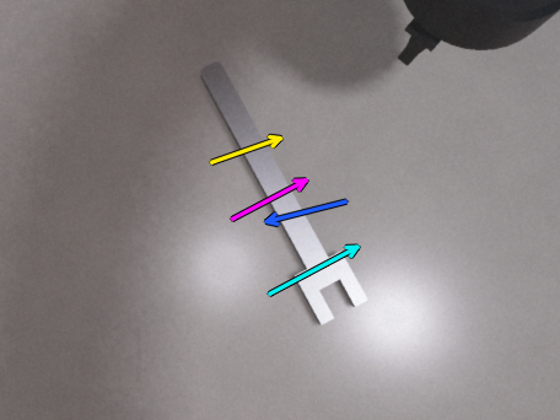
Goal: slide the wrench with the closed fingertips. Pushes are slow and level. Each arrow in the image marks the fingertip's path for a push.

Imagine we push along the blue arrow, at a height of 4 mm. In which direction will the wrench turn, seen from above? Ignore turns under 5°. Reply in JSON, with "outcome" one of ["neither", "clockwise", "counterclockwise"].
{"outcome": "clockwise"}
